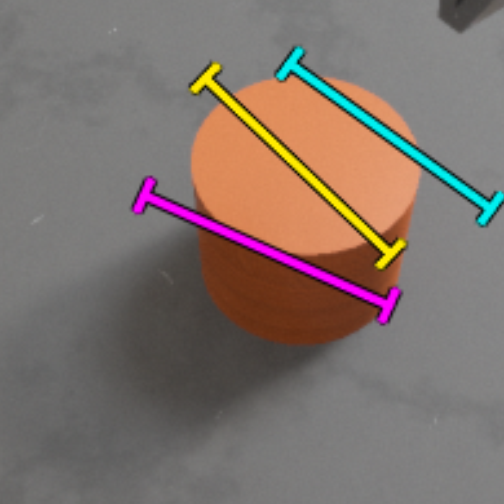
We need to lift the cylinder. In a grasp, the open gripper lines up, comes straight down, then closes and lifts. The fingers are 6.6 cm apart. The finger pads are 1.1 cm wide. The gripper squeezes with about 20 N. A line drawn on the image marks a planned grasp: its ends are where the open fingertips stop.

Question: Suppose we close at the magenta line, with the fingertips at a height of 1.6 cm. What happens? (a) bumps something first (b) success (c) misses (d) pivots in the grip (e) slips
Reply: b
